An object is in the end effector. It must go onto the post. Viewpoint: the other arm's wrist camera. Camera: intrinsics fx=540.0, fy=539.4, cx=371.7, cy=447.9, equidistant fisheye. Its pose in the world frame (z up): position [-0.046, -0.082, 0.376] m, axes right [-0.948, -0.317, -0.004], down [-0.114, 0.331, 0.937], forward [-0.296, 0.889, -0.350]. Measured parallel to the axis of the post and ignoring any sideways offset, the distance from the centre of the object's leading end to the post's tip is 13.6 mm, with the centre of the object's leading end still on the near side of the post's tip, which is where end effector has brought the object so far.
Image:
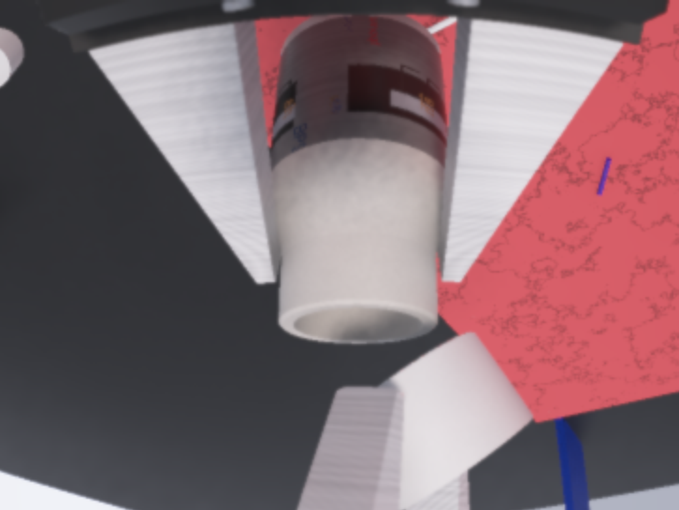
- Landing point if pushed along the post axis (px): (402, 331)
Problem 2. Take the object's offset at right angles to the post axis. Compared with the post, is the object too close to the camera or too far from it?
Too far
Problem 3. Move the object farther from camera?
No
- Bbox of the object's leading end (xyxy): [329, 331, 474, 434]
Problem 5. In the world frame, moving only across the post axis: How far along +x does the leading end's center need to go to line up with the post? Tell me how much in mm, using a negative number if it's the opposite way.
+11.6
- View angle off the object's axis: 83°
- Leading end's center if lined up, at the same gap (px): (358, 381)
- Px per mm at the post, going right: 4.1
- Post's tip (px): (358, 326)
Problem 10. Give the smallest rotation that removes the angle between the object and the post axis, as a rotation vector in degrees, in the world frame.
[-12, 31, -11]
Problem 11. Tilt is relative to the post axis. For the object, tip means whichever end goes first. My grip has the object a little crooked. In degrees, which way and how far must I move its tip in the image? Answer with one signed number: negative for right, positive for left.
-35°
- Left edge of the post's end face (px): (283, 327)
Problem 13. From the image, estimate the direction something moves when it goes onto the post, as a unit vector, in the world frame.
[0.10, -0.30, -0.95]
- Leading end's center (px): (402, 384)
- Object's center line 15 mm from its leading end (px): (437, 433)
